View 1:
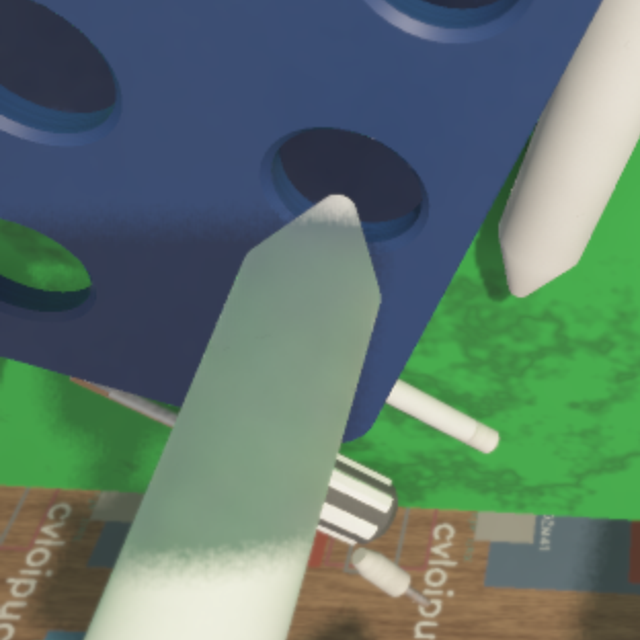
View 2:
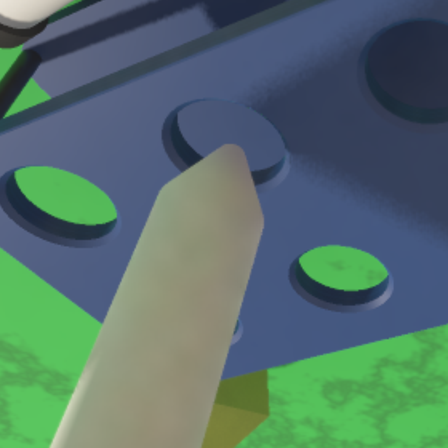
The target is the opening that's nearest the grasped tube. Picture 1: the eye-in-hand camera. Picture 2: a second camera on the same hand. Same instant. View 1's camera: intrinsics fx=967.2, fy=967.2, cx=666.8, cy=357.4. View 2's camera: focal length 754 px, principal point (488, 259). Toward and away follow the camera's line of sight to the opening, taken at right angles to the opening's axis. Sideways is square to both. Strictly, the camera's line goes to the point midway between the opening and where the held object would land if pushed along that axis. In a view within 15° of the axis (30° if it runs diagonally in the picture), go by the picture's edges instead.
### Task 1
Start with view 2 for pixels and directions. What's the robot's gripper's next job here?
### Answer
It's lined up and straight, so slide it straight in.
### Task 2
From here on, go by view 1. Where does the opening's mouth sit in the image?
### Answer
(345, 194)
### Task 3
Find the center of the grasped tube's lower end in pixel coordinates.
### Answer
(339, 206)
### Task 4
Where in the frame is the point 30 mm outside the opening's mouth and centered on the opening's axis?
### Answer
(296, 337)
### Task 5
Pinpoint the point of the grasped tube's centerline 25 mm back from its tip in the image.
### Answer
(299, 323)
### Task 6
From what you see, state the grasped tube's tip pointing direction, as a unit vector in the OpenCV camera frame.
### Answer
[0.01, -0.77, 0.64]
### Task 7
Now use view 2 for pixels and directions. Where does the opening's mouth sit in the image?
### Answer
(227, 150)
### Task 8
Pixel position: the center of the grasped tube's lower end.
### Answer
(232, 152)
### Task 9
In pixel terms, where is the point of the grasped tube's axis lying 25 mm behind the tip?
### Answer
(201, 241)
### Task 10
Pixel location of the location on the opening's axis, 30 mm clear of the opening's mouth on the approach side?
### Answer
(188, 257)
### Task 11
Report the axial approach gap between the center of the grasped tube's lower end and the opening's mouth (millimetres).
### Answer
1 mm
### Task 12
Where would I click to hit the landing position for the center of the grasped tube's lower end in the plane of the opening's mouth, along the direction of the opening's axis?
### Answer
(234, 148)
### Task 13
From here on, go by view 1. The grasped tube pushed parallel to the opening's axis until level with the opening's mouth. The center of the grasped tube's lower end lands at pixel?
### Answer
(341, 200)
